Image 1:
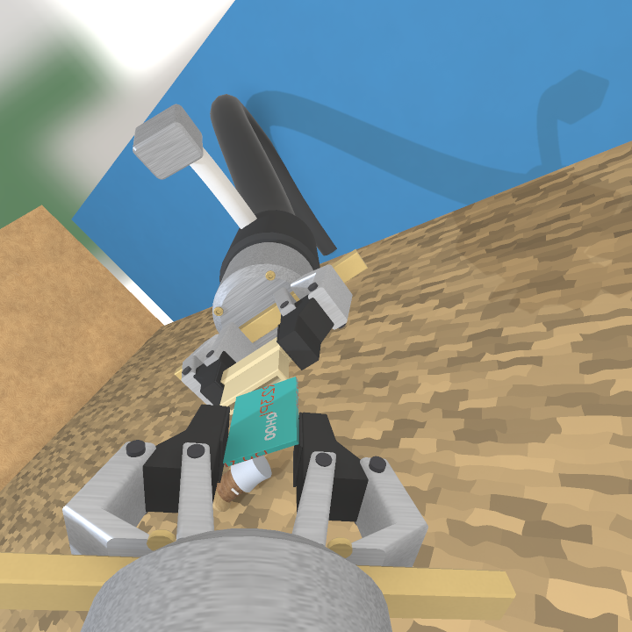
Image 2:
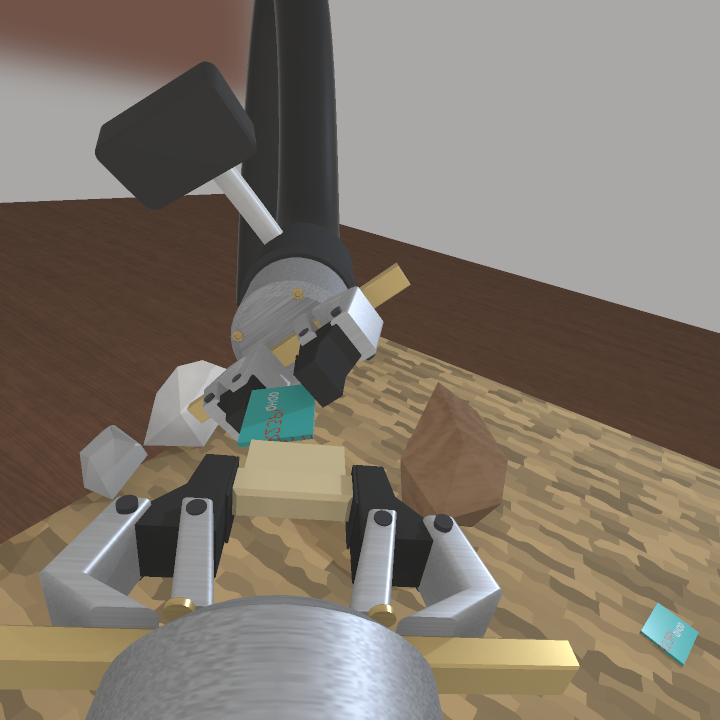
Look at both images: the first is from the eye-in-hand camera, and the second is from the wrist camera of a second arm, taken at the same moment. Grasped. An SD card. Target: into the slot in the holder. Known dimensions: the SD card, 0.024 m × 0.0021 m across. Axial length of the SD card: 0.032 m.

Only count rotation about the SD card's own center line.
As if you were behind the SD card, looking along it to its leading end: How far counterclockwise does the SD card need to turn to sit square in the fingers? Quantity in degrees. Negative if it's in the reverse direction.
-29
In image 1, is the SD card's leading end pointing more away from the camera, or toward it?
Away
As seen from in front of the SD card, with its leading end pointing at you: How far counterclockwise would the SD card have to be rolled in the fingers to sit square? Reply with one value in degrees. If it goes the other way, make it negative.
29
